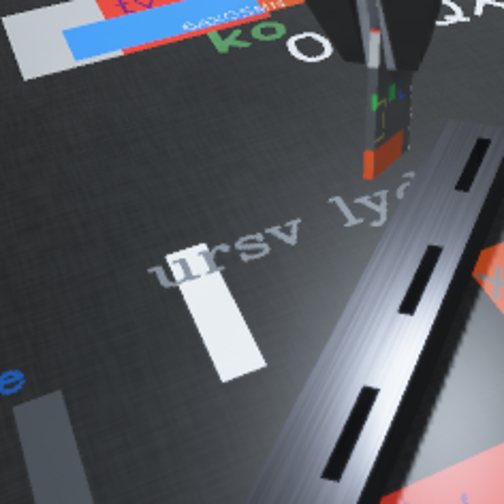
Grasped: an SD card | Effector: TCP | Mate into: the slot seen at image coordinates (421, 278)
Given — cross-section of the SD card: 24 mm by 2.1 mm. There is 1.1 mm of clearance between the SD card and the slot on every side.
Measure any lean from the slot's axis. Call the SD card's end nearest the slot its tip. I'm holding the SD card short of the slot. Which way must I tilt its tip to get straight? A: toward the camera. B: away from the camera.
B
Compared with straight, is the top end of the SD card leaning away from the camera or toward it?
Away
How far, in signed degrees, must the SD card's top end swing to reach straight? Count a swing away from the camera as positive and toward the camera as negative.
-19°
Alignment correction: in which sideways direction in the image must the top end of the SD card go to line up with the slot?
Left
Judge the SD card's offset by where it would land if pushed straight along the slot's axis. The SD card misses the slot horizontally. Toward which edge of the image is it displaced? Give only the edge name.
left
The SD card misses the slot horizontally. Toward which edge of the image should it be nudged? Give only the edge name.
right
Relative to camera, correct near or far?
Far
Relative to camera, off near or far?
Near
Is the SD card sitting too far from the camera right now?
No
